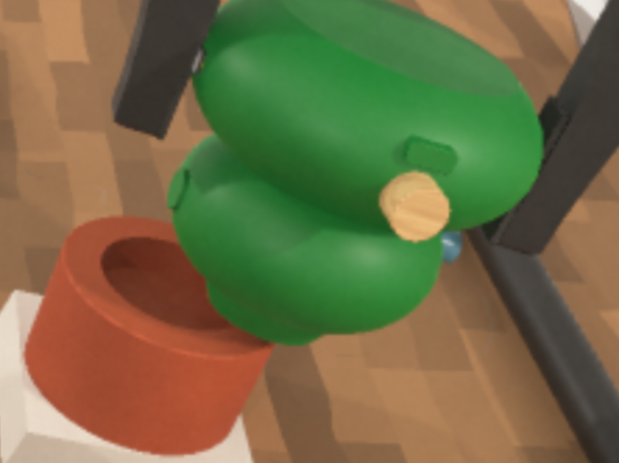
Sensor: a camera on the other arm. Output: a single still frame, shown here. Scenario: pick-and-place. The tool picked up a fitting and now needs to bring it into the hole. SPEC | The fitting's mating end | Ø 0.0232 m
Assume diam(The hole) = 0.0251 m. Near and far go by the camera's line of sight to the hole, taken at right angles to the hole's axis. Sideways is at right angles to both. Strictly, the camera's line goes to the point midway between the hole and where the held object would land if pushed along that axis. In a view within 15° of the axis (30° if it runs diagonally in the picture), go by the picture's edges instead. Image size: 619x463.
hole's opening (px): [174, 282]
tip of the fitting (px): [262, 312]
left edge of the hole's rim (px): [103, 250]
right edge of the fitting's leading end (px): [317, 336]
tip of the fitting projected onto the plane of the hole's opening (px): [256, 324]
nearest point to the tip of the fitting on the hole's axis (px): [179, 270]
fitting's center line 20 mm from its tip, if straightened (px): [314, 207]
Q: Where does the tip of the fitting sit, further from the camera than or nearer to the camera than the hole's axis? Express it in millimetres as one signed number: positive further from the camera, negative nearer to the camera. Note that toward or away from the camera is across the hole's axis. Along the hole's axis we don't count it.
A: -1
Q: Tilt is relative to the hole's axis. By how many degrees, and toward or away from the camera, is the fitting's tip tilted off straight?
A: 5 degrees, toward the camera.
